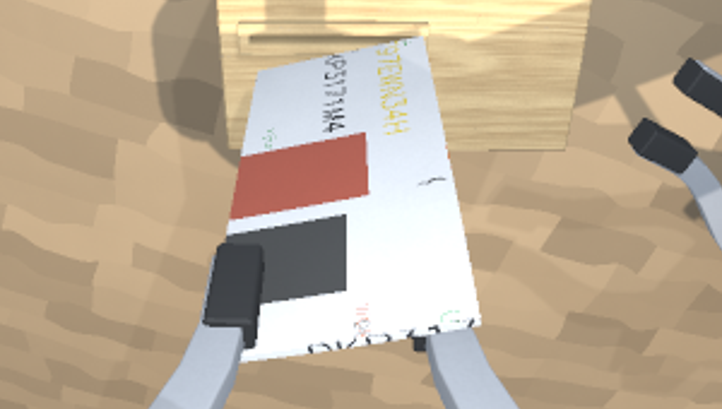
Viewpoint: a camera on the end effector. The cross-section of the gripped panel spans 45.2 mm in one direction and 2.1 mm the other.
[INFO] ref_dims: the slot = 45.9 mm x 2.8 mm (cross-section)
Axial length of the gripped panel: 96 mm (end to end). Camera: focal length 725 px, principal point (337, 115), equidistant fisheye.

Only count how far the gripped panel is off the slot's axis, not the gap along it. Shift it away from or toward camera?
Toward

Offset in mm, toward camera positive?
-1.7 mm

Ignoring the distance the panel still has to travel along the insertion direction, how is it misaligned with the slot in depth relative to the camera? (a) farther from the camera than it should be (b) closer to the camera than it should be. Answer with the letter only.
a

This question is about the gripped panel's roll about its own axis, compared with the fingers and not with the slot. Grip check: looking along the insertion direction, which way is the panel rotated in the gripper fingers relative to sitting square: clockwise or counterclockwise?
Counterclockwise

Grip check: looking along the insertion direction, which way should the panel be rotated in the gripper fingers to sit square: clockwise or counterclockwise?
Clockwise

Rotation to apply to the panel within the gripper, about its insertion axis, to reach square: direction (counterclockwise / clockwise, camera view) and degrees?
clockwise, 14°

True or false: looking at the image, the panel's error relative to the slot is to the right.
True

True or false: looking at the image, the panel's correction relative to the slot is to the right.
False

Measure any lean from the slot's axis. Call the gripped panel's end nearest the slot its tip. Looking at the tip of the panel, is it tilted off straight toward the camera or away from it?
Toward

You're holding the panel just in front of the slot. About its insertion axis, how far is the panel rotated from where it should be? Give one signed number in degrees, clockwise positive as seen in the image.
-14°

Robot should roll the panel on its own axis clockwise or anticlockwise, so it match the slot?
clockwise

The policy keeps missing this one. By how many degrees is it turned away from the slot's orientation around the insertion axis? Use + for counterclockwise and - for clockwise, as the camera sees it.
14°
